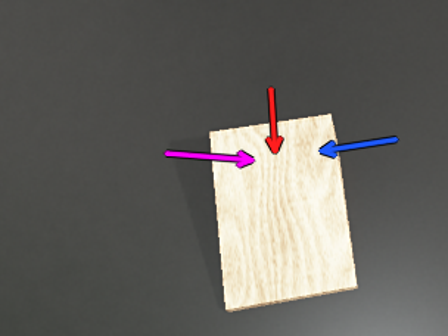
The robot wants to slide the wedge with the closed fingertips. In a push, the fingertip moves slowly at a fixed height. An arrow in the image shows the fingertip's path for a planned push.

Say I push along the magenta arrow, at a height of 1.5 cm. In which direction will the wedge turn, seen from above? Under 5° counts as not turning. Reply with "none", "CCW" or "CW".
CW
